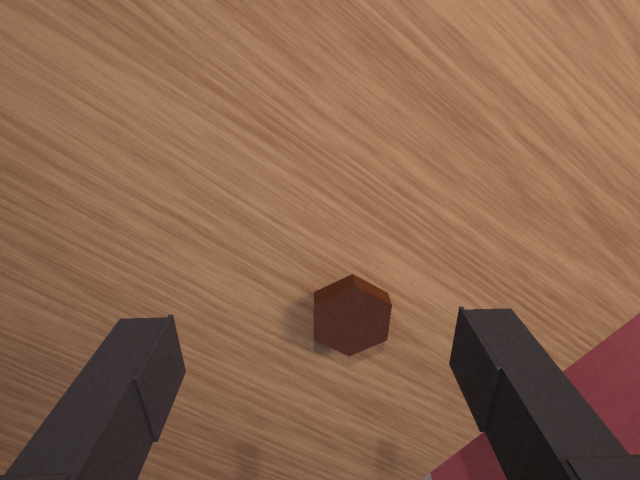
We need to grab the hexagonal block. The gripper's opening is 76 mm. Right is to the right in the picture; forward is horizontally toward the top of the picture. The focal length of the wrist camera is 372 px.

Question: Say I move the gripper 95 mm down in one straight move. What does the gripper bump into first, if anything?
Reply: Nothing
